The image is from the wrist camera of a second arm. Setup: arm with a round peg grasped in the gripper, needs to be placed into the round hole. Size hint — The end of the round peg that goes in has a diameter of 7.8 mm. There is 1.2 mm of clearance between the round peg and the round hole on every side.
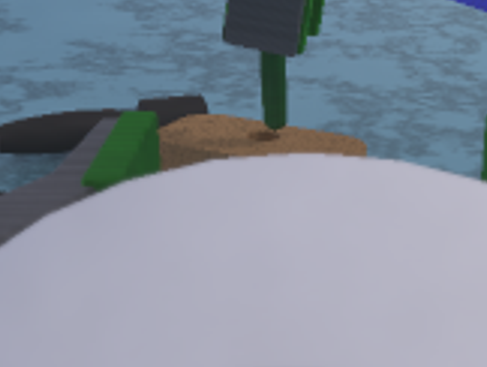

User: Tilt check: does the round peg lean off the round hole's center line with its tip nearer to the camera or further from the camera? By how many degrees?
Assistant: Unclear from this view: probably between 11 degrees nearer and 19 degrees further. A closer look or another angle would help.
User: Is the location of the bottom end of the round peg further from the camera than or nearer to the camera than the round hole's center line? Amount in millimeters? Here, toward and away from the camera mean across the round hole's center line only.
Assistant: Unclear from this view: somewhere between 16 mm nearer and 3 mm nearer. A closer look or another angle would help.
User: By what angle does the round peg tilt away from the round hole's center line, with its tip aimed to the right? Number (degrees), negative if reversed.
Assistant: 3
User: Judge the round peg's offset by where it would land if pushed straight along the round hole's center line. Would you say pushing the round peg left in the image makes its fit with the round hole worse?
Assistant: No
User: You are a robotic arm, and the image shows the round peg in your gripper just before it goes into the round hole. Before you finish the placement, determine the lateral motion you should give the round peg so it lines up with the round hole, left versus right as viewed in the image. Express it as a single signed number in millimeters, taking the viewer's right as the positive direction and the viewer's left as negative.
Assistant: -4 mm
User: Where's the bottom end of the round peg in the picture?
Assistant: (275, 129)
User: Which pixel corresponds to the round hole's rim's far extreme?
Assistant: (263, 130)
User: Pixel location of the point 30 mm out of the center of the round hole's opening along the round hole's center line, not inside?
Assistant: (264, 43)
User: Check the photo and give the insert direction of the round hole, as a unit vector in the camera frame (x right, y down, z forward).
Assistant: [-0.03, 0.94, 0.33]
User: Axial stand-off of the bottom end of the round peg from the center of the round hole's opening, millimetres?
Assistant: 4 mm
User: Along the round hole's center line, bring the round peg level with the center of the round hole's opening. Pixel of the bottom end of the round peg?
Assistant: (275, 141)
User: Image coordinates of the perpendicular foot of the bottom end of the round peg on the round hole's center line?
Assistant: (263, 123)
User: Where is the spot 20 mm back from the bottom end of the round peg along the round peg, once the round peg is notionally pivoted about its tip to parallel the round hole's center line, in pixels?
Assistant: (276, 67)
